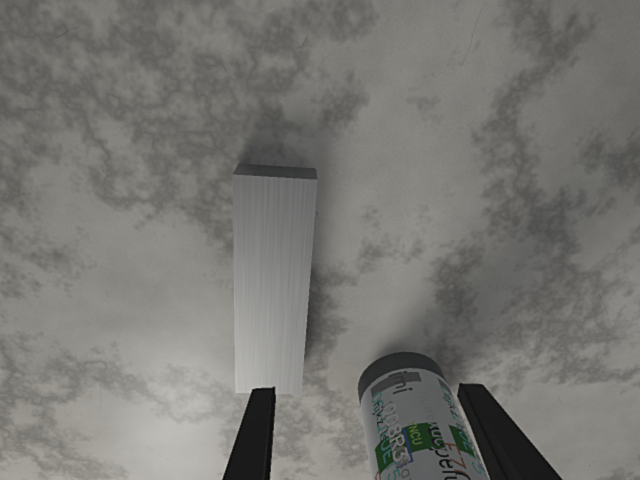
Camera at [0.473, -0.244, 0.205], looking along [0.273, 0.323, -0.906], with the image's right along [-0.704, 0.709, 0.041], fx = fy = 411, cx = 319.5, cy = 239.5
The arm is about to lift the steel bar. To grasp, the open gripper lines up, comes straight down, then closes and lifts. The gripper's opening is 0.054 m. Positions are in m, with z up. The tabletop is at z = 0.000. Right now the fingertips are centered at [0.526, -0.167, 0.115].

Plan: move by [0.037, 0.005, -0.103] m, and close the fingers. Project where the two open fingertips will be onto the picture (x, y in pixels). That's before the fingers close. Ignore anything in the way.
[246, 291] and [344, 290]

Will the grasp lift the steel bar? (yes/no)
no

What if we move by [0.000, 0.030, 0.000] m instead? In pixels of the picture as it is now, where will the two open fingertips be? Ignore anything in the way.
[346, 440] and [513, 436]

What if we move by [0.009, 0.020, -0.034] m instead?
[303, 365] and [441, 363]

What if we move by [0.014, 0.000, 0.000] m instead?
[243, 419] and [421, 415]

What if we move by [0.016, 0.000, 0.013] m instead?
[233, 462] and [428, 457]

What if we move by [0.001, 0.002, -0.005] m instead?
[279, 386] and [453, 383]

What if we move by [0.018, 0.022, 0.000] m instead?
[288, 459] and [454, 455]

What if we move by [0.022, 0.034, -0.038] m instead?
[305, 394] and [434, 391]

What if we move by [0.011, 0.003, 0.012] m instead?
[254, 456] and [448, 450]
